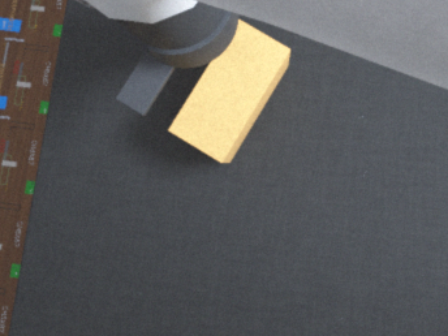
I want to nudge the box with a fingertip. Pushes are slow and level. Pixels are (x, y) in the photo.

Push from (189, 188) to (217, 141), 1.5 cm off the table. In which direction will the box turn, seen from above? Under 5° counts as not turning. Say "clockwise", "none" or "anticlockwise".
none
